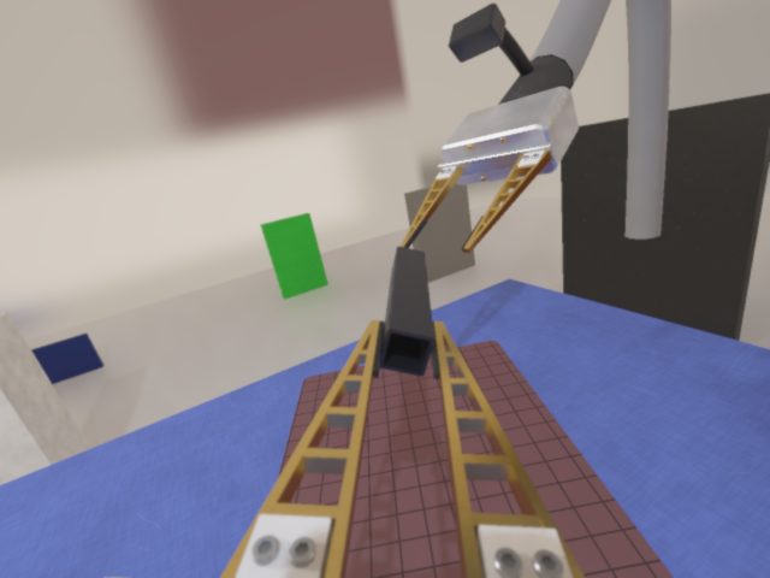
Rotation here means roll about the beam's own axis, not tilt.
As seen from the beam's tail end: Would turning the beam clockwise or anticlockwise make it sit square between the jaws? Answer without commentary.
Anticlockwise
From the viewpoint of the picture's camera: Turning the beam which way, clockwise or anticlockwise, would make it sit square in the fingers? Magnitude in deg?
Anticlockwise, 12 degrees
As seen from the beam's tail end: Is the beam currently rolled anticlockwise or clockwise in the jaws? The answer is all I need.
Clockwise
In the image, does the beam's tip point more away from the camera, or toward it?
Away
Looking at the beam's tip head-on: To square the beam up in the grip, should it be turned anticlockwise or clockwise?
Clockwise
